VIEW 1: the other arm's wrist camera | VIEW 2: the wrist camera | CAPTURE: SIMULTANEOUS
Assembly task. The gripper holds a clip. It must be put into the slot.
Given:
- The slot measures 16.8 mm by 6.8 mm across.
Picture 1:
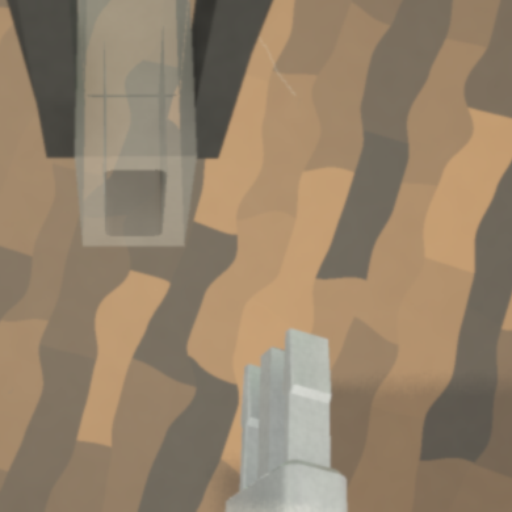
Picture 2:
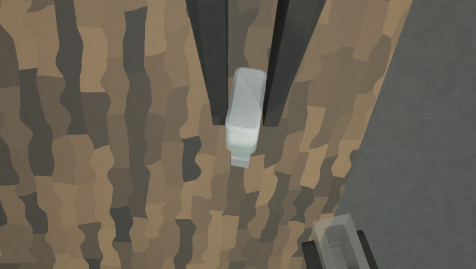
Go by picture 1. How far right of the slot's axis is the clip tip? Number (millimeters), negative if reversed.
18

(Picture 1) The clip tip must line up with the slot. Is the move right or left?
Left

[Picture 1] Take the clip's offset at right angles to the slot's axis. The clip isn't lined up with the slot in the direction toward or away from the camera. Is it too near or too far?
Too far

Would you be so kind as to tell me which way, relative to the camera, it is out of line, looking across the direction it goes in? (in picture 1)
Away from the camera

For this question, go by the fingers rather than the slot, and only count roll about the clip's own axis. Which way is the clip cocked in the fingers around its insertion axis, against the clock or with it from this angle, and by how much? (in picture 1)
With the clock, 8°

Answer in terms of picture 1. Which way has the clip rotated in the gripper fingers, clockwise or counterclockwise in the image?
Clockwise

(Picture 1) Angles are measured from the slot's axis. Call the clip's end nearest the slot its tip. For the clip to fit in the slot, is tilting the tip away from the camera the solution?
No

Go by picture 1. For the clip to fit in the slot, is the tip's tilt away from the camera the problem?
Yes

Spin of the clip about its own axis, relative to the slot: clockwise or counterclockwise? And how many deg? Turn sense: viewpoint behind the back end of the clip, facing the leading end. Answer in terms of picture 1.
Clockwise, 20°

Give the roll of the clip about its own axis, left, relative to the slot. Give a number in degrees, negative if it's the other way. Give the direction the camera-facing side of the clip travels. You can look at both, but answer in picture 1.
-20

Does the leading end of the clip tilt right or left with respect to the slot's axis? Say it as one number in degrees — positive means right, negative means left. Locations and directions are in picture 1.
5
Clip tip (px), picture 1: [284, 354]
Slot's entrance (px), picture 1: [134, 205]
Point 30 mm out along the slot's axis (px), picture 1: [137, 477]
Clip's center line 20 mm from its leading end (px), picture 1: [283, 484]
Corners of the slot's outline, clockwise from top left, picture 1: [103, 169], [167, 169], [161, 236], [105, 236]
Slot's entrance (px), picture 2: [342, 251]
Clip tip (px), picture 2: [242, 147]
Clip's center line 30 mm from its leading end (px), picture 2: [245, 109]
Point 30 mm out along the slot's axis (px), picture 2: [353, 218]
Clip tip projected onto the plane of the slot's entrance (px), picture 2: [244, 152]
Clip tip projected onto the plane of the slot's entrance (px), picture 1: [282, 328]
